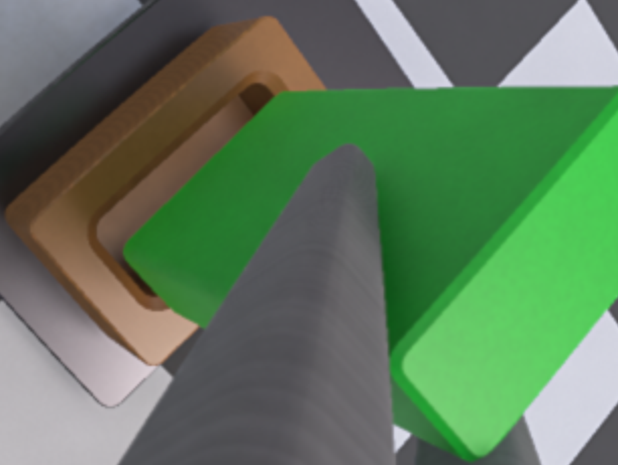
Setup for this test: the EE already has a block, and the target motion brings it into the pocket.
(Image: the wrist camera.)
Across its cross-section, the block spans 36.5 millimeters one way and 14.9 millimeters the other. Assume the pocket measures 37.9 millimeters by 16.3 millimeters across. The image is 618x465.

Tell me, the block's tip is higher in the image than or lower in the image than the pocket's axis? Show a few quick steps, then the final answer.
Tip at (232, 201), pocket at (210, 189)
Gap along the axis ≈ 9.6 mm
Pushed straight in, it lands at (209, 196)
Its miss has a component of 7.3 px toward the bottom of the picture
Scale that way ≈ 6.24 px/mm
Offset = 7.3 / 6.24 = 1.2 mm
So: lower

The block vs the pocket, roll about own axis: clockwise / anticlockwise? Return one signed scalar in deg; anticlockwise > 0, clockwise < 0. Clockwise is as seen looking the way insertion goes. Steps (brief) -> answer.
Across its tip, its midline runs from (152, 282) to (309, 124)
Matched to the pocket, that would run from (149, 279) to (311, 127)
So it's rolled about 2° anticlockwise
So: 2
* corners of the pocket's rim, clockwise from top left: (92, 230), (264, 75), (320, 151), (157, 306)
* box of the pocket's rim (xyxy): [92, 75, 320, 306]
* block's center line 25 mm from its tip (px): (305, 216)
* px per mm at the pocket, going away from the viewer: 5.8
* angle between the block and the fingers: 37°
